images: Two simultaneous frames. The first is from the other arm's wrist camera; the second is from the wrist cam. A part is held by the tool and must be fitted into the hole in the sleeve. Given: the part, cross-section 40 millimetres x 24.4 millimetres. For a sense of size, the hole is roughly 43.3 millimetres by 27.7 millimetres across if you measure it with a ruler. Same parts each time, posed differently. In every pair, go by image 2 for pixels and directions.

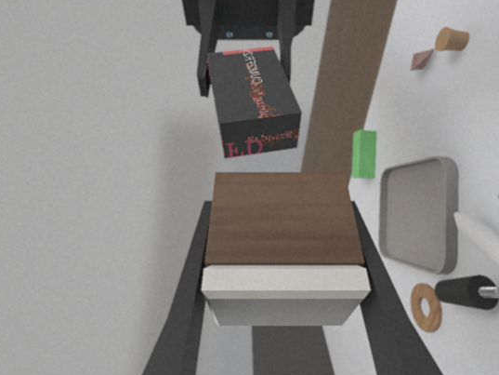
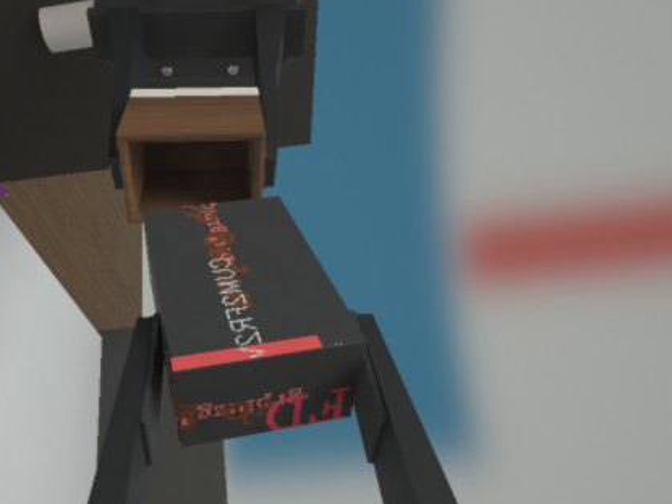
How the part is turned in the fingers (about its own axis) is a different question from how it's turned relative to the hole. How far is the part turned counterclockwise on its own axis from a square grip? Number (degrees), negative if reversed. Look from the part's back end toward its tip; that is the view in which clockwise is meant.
0.0

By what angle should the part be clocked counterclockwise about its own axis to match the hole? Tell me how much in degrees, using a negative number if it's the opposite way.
0.0

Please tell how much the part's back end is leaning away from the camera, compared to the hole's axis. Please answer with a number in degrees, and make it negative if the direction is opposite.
-0.7

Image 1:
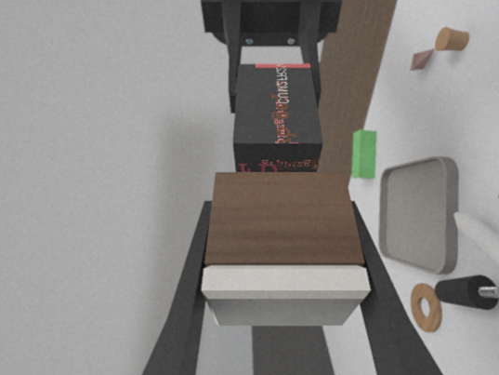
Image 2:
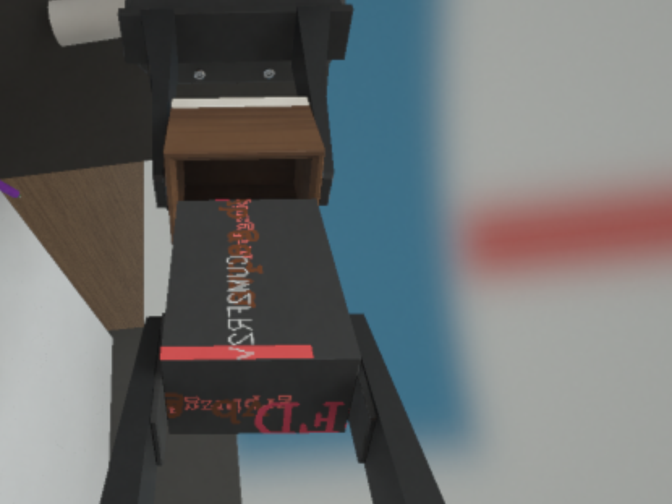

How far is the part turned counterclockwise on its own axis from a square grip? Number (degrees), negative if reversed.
0.0

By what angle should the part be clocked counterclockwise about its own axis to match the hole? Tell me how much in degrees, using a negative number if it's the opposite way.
0.0

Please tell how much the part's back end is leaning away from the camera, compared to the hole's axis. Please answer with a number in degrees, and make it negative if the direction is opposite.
0.0

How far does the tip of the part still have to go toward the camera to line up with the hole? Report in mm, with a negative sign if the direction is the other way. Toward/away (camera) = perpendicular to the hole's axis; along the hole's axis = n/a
0

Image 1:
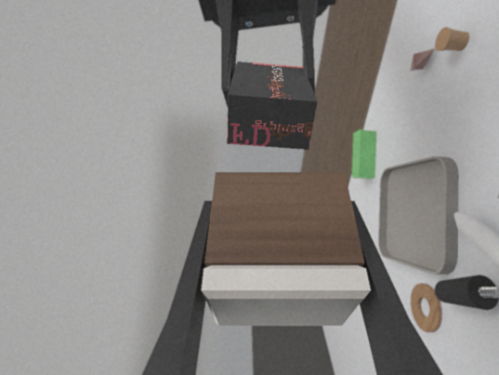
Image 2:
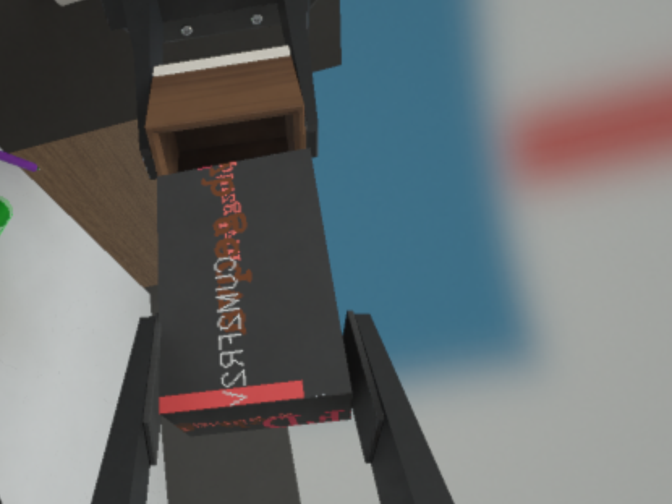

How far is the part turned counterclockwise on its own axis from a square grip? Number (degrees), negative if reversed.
11.4

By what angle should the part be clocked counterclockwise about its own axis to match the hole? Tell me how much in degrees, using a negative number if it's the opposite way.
-4.5

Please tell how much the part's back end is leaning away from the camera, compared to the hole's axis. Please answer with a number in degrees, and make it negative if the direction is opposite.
18.4

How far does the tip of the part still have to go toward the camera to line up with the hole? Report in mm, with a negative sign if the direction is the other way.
-13
